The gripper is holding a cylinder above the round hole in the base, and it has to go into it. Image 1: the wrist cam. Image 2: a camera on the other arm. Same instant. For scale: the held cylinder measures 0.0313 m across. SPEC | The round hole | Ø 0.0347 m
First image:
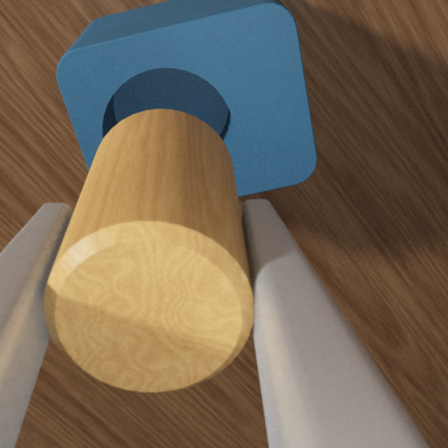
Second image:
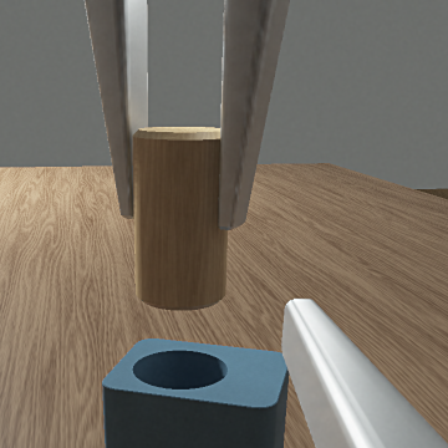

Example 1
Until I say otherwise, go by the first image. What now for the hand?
It's lined up and straight, so guide it straight in.
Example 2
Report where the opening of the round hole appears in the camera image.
[168, 134]
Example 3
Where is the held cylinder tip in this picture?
[164, 173]
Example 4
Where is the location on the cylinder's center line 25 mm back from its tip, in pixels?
[159, 225]
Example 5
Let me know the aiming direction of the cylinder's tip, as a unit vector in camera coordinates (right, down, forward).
[-0.04, -0.48, 0.87]
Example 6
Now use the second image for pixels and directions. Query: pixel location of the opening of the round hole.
[180, 368]
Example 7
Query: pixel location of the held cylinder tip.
[180, 297]
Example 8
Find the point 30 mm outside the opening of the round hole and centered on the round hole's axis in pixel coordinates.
[180, 289]
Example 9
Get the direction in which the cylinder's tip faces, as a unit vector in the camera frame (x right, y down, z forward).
[0.00, 0.93, 0.37]
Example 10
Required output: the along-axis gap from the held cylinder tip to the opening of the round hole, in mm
27.0 mm
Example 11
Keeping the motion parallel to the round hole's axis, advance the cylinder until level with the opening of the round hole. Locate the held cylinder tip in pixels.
[180, 368]
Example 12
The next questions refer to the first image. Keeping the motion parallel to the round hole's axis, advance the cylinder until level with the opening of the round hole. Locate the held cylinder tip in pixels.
[168, 134]
